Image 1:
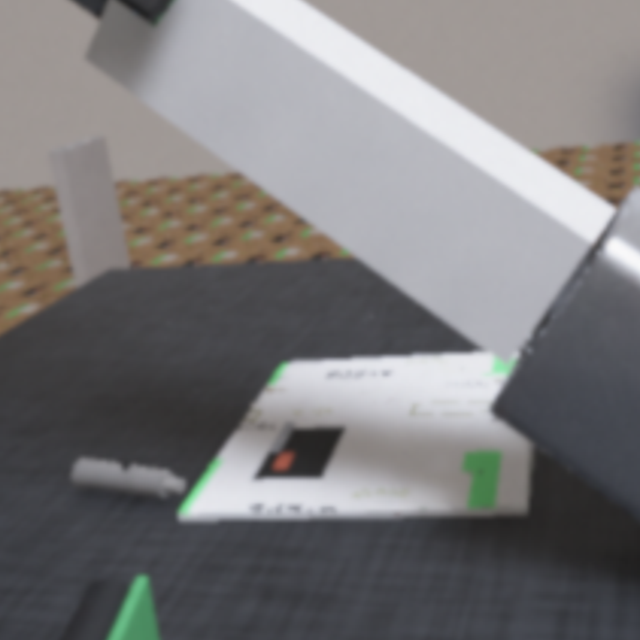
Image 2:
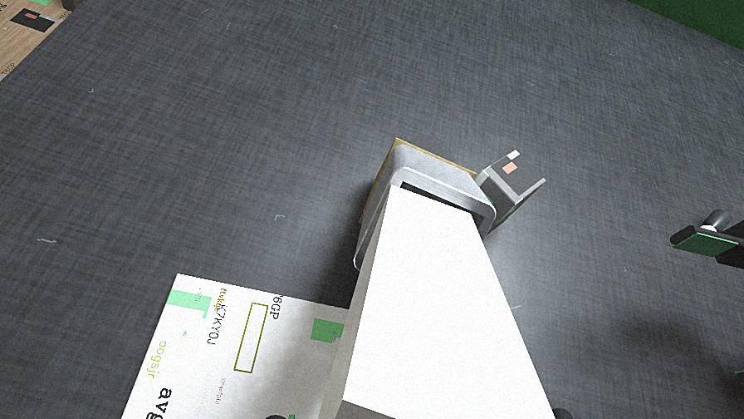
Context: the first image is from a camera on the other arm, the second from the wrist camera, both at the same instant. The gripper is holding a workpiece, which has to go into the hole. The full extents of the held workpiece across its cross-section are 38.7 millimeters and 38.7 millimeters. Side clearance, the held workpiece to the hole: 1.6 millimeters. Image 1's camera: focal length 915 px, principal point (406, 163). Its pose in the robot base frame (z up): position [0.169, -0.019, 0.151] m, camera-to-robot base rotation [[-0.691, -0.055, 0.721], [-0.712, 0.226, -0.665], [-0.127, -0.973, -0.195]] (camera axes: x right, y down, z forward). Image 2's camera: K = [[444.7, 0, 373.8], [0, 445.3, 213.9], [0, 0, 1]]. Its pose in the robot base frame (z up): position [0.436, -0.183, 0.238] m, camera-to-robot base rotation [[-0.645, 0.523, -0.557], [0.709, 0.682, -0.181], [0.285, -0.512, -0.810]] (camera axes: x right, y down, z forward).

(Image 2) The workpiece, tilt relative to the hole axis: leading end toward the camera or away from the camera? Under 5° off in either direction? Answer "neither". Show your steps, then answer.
Leading end at (415, 236)
50 mm back along its center line: (416, 282)
If it were straight, that would be at (421, 282)
The difference has a component of 1.4 px toward the camera
At about 2.51 px/mm, that's 1.4 / 2.51 = 0.6 mm
Its rear end leans asin(0.6 / 50) = 1° that way, so its leading end points away from the camera
So: neither

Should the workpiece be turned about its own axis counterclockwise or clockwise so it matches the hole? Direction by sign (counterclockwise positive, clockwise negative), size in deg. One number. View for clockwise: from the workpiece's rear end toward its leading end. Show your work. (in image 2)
Across its leading end, its midline runs from (377, 222) to (454, 250)
Matched to the hole, that would run from (378, 219) to (453, 252)
So it's rolled about 4° counterclockwise
So: -4

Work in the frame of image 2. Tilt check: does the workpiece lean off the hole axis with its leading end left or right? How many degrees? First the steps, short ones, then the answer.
Leading end at (415, 236)
50 mm back along its center line: (416, 282)
If it were straight, that would be at (421, 282)
The difference has a component of 5.5 px left
At about 2.75 px/mm, that's 5.5 / 2.75 = 2.0 mm
Its rear end leans asin(2.0 / 50) = 2° that way, so its leading end points right
So: Right, 2°

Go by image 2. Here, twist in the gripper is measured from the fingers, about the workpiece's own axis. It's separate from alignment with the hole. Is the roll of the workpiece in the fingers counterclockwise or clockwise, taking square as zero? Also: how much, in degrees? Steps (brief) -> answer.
Across its leading end, its midline runs from (377, 222) to (454, 250)
Square in the fingers, that would run from (375, 237) to (457, 234)
So it's rolled about 23° clockwise
So: Clockwise, 23°

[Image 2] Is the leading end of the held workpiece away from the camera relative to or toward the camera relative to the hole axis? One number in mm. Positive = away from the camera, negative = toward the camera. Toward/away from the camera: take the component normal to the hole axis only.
-2.0

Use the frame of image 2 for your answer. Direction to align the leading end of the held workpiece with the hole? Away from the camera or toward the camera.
Away

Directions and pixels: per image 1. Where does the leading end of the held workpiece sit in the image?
(563, 284)

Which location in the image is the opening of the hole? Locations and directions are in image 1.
(565, 291)

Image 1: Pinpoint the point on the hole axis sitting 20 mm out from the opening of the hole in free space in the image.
(500, 246)

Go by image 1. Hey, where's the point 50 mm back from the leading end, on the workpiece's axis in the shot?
(409, 177)

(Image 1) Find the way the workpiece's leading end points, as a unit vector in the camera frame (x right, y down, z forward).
[0.80, 0.55, -0.21]

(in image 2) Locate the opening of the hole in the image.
(424, 238)

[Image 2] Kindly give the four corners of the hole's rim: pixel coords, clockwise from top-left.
(402, 181), (484, 216), (445, 291), (367, 258)

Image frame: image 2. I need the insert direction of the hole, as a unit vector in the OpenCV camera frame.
[0.05, -0.29, 0.96]

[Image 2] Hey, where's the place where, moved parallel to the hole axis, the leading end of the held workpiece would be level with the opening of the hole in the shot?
(415, 235)

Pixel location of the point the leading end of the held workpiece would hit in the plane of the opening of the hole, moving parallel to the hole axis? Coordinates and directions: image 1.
(567, 286)
